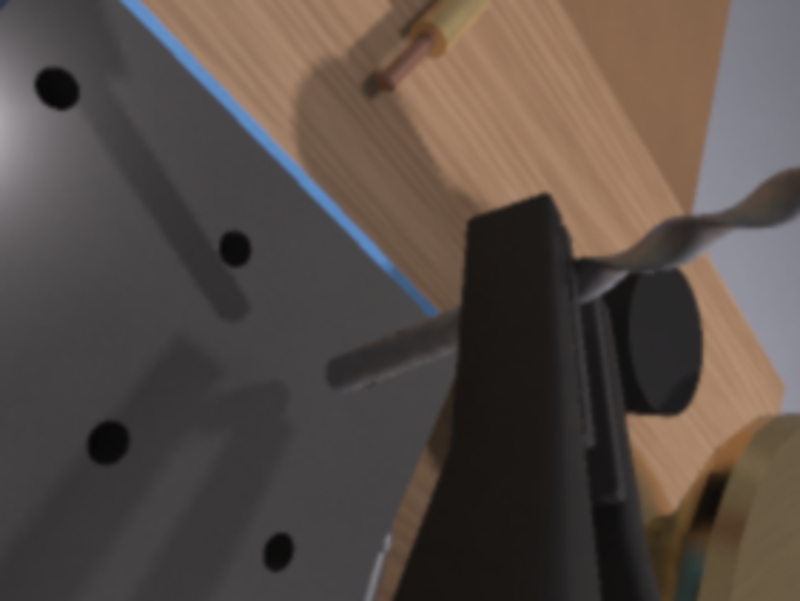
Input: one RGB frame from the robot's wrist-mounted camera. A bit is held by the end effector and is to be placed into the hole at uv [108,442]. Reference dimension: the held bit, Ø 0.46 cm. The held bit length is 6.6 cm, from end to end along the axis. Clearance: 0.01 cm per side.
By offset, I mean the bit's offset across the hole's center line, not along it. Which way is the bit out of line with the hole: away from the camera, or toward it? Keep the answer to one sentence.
It is out of line away from the camera.
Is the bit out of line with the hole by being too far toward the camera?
No
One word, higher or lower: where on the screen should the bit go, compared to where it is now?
lower
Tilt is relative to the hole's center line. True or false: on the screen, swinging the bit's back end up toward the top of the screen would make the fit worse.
True
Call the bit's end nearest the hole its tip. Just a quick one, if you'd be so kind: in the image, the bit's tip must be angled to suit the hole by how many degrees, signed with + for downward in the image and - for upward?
-14°
